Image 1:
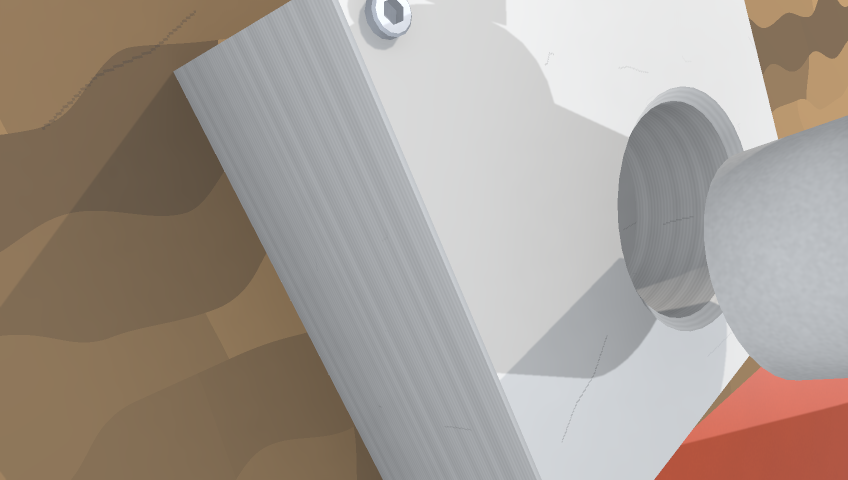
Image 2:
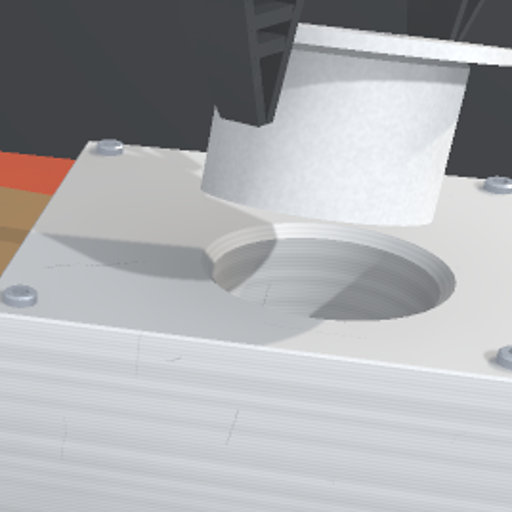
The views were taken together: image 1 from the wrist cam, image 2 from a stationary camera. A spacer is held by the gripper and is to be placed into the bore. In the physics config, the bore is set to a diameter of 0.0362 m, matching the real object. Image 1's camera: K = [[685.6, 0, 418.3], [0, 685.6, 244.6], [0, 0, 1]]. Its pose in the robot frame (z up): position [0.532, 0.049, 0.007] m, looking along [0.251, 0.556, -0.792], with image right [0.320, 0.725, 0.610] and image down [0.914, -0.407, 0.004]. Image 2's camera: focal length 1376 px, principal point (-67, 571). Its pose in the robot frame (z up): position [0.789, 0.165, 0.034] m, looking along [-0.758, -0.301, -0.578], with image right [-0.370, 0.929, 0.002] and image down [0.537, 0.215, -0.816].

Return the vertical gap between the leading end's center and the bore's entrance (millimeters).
13.3 mm

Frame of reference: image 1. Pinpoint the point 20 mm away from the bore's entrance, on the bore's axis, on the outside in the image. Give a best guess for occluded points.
(823, 204)

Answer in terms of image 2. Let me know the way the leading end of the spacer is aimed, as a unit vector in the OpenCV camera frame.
[-0.10, 0.91, 0.40]

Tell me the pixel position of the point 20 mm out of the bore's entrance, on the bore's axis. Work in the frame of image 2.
(348, 146)

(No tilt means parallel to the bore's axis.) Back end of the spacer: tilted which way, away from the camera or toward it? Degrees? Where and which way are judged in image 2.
Away from the camera, 13°

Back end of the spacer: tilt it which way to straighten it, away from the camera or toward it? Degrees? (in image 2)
Toward the camera, 13°

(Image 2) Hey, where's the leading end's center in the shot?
(314, 202)

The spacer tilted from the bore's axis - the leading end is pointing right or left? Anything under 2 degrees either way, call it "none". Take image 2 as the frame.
left

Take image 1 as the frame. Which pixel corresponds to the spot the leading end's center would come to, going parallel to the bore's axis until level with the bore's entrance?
(694, 260)

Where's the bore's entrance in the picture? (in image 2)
(326, 268)

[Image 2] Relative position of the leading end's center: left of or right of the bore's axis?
left

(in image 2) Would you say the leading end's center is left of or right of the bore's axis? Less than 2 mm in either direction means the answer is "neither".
left

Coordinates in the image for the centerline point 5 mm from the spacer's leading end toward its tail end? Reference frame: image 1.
(810, 255)

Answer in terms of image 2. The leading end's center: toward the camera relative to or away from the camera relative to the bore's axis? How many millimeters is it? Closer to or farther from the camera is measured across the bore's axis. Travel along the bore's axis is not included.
toward, 7.7 mm

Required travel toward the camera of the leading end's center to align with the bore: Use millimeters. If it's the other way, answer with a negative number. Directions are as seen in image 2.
-7.7

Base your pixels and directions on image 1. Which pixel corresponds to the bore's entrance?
(692, 209)

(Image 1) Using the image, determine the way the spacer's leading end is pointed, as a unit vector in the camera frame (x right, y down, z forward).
[-0.54, 0.21, 0.82]

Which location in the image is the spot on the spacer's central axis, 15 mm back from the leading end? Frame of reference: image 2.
(336, 100)

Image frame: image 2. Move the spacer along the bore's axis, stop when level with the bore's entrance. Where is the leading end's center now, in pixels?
(301, 284)

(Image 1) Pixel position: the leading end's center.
(777, 262)

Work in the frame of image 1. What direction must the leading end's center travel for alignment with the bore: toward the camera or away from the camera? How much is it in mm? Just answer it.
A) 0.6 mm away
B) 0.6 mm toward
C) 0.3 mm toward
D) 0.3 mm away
B
